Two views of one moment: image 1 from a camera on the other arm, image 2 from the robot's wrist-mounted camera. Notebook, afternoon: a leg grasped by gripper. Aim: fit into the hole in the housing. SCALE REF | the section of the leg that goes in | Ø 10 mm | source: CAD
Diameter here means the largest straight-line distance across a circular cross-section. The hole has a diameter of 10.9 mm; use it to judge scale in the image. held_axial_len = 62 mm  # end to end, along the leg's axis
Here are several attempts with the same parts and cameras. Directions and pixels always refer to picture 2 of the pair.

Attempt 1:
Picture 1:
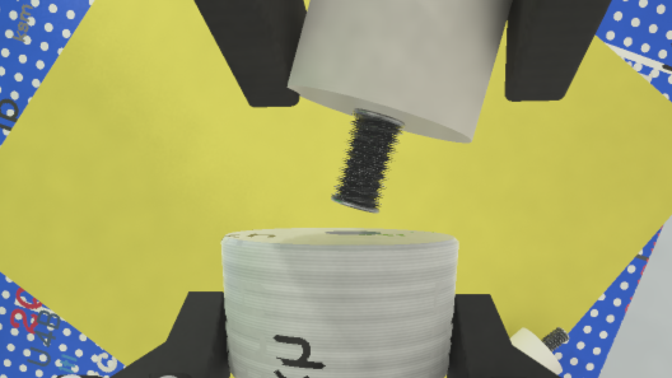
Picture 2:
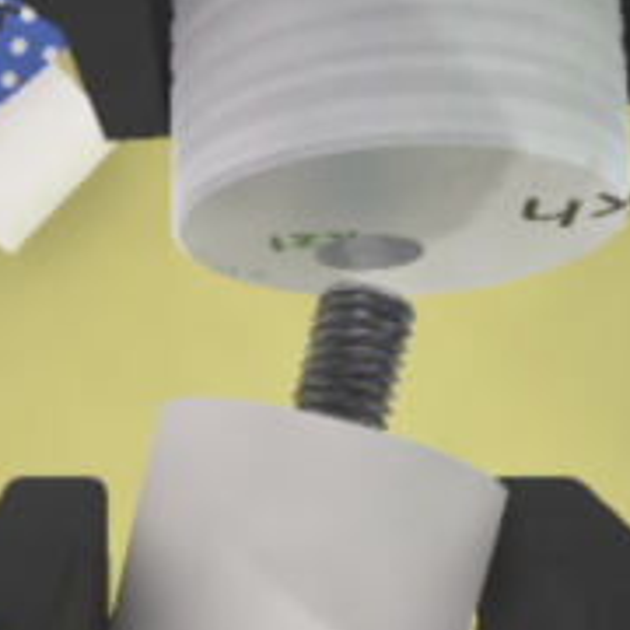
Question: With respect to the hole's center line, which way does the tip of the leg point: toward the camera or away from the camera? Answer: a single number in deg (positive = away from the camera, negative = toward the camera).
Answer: 4
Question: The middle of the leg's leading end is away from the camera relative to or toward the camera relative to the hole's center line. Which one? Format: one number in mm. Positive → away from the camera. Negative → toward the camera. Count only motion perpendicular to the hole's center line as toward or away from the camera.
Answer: -0.1
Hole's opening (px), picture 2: (368, 253)

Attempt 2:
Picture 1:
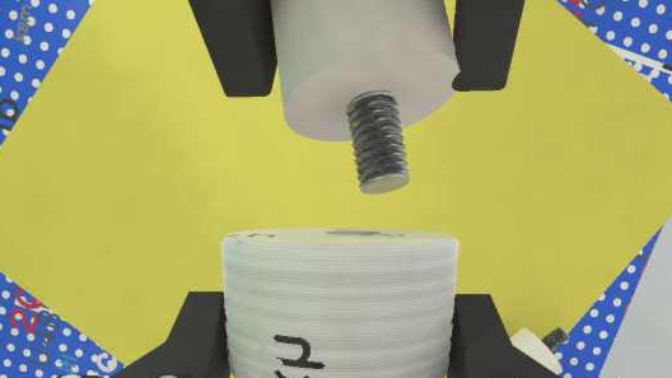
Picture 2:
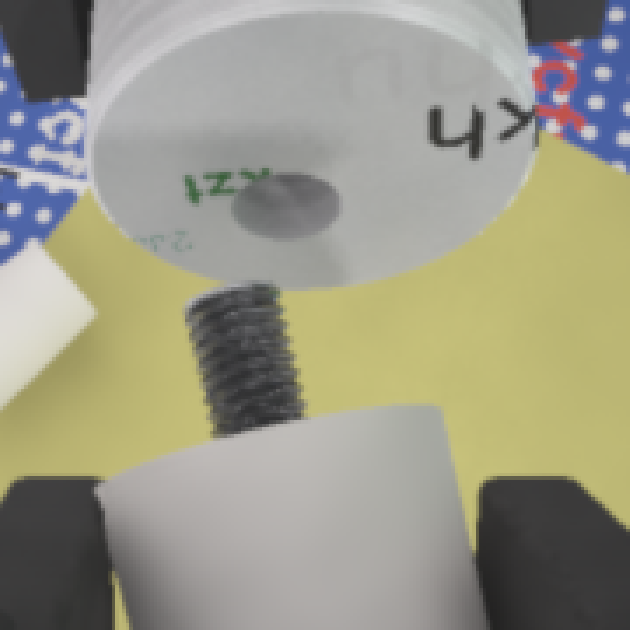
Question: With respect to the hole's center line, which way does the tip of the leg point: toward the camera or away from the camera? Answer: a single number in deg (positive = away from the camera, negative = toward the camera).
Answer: -15
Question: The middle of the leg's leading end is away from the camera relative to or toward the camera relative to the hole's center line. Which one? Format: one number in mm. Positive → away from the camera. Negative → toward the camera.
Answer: 2.5
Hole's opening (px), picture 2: (286, 207)

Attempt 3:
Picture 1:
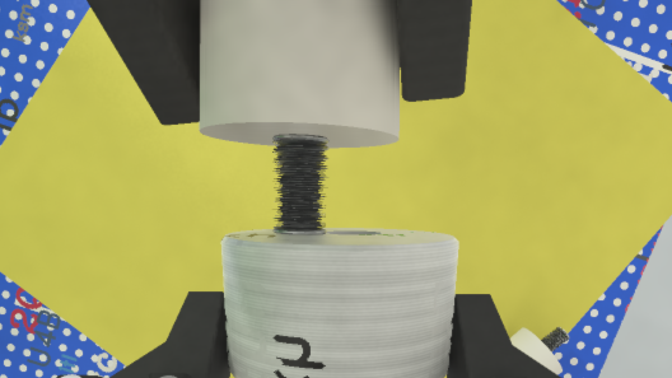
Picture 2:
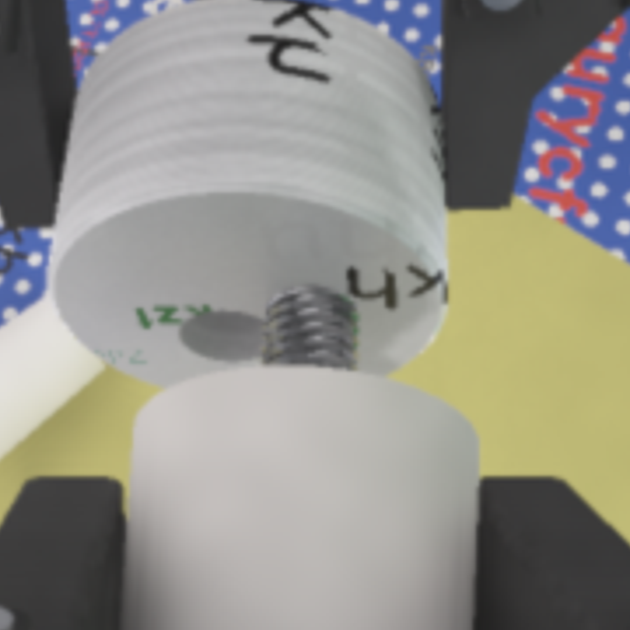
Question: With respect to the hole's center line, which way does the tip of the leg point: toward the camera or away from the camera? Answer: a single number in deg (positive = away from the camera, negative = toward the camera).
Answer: -1
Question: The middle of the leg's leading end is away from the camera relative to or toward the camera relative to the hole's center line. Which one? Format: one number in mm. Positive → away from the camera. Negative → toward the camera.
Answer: -7.0
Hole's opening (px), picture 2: (228, 337)

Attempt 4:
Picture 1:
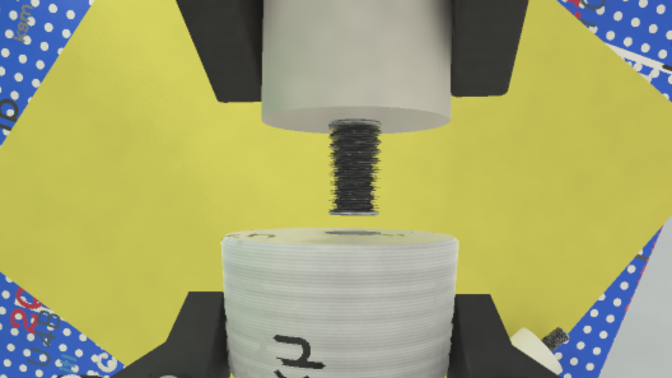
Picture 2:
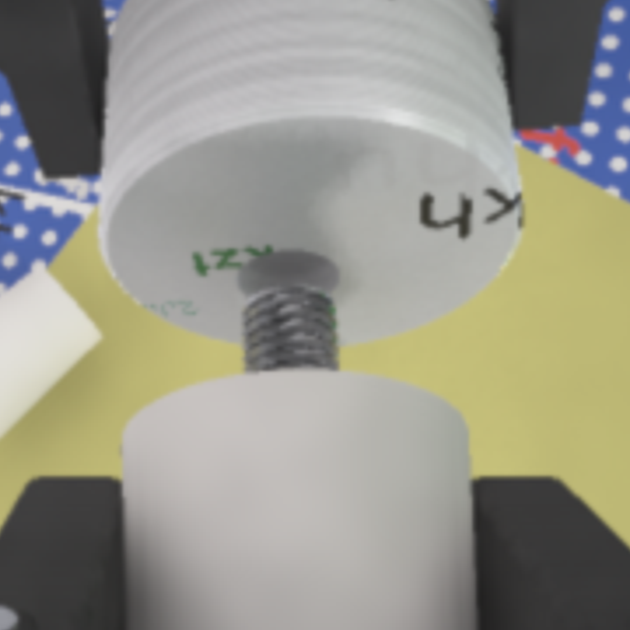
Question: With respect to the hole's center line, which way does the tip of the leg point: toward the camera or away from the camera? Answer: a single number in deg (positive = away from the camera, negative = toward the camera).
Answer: 0
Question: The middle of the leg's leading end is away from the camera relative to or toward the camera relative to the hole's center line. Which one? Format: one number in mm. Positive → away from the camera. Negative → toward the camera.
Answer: 0.0
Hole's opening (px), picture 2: (288, 279)

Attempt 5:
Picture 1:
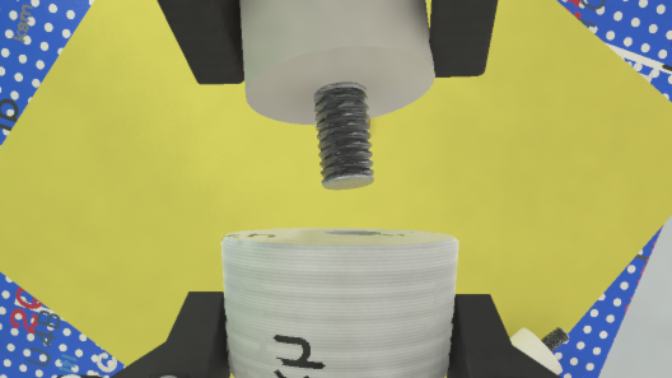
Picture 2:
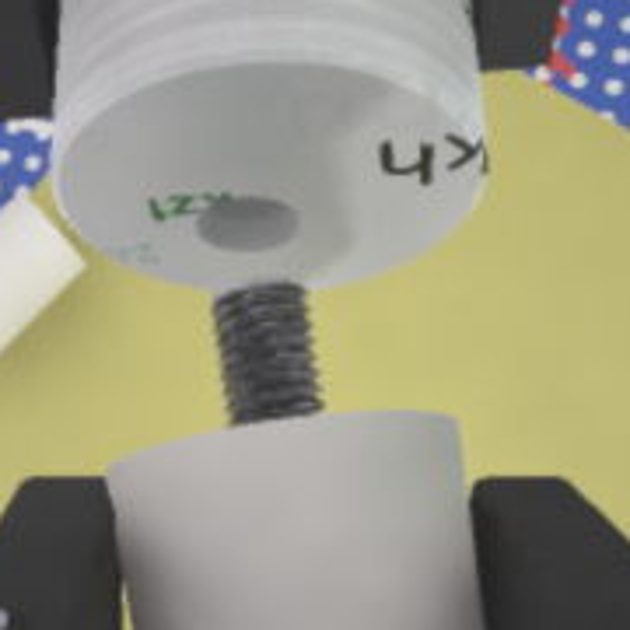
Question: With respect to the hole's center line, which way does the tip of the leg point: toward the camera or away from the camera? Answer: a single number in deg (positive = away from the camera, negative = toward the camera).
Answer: -9
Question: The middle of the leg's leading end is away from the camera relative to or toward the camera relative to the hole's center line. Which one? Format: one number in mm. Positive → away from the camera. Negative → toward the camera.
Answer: -1.8
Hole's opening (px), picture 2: (247, 225)

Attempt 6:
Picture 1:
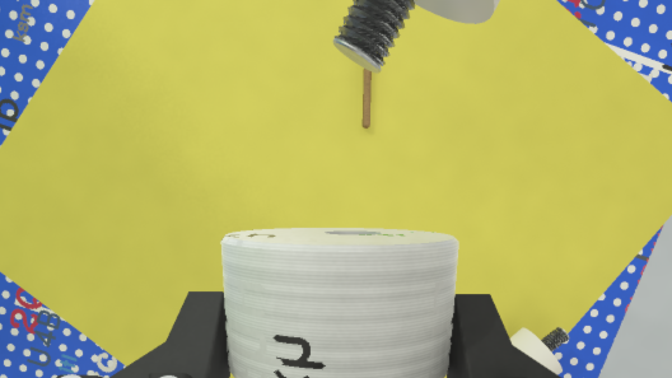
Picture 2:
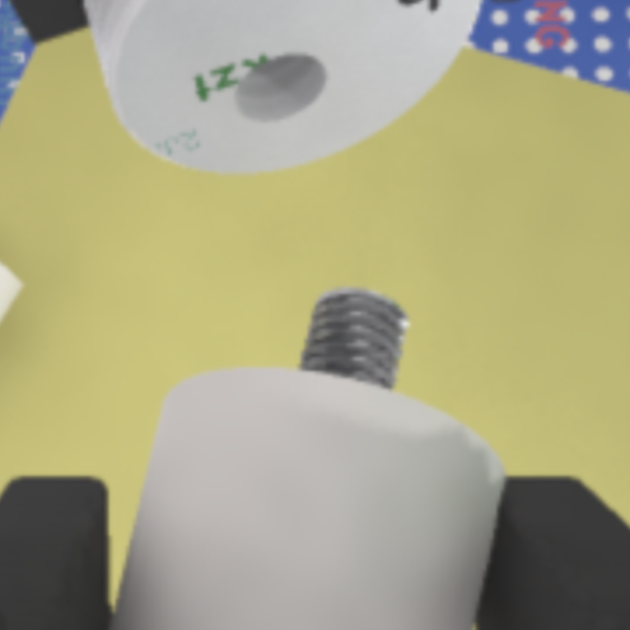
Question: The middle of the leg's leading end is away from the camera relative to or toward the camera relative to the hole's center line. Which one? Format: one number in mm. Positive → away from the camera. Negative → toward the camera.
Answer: 0.1
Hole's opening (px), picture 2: (280, 89)
